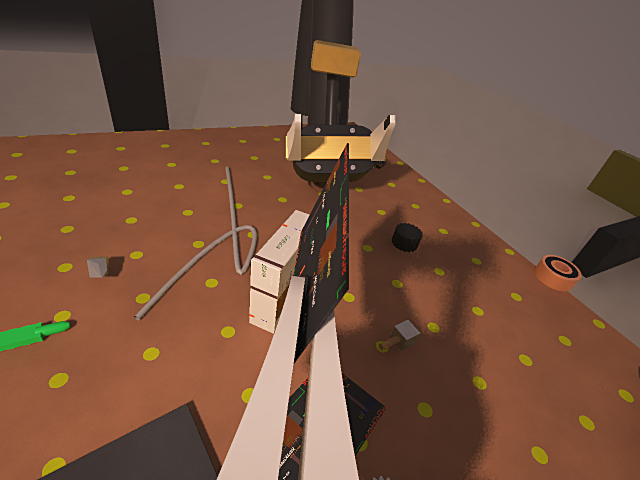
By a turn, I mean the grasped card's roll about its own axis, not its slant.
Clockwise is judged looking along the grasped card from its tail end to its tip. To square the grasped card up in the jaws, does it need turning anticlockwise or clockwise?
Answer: anticlockwise
